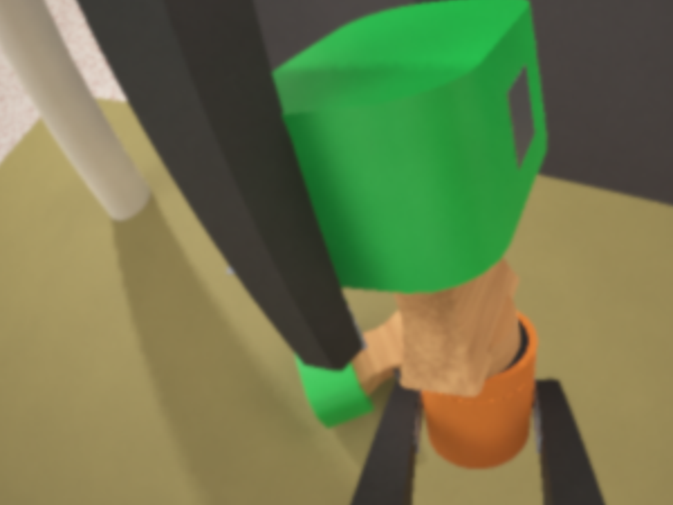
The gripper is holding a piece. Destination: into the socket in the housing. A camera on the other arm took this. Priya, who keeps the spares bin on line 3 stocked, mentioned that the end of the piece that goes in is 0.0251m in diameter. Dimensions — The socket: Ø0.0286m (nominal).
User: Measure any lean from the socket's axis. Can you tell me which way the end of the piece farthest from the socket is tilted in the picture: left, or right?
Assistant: Left
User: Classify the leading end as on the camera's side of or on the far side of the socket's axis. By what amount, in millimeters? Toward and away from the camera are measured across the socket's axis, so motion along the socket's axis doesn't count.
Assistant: camera's side, 13.8 mm
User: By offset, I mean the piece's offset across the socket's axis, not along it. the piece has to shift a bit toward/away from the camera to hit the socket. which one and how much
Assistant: away, 13.8 mm
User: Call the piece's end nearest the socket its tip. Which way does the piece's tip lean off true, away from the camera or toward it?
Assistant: Away
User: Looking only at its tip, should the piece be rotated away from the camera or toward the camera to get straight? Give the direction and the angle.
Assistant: Toward the camera, 2.7°
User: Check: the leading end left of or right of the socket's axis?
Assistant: left
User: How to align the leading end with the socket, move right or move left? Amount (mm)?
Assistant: right, 2.0 mm
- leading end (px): [468, 345]
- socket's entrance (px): [476, 338]
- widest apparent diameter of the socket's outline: 105 px
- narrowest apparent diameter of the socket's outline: 71 px
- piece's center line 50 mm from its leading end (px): [422, 160]
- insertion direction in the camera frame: [0.01, 0.83, 0.55]
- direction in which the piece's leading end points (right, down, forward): [0.16, 0.79, 0.59]
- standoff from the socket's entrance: 10.7 mm
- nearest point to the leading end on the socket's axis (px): [476, 308]
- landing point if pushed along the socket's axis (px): [469, 376]
